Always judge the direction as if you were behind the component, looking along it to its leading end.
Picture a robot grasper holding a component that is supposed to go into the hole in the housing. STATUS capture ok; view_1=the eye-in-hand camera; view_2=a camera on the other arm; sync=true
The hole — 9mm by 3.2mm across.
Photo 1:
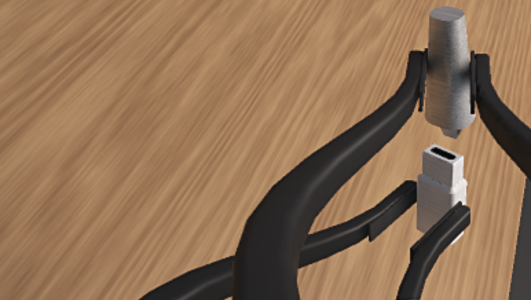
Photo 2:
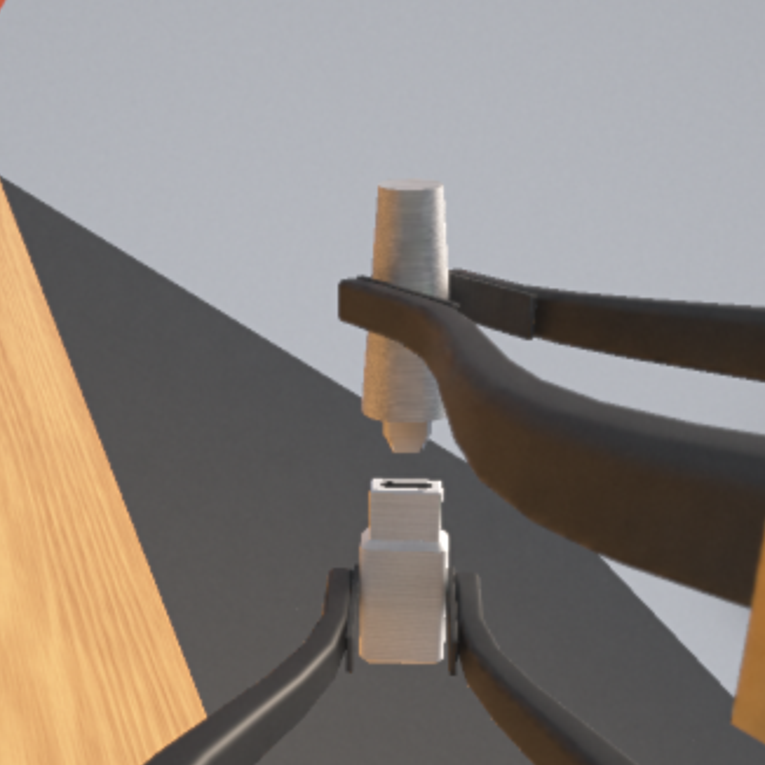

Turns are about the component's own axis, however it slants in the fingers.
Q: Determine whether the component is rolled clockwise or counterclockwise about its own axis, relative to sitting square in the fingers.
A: Clockwise

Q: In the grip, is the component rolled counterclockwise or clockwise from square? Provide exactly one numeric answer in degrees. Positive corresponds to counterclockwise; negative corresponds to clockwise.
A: -29.3
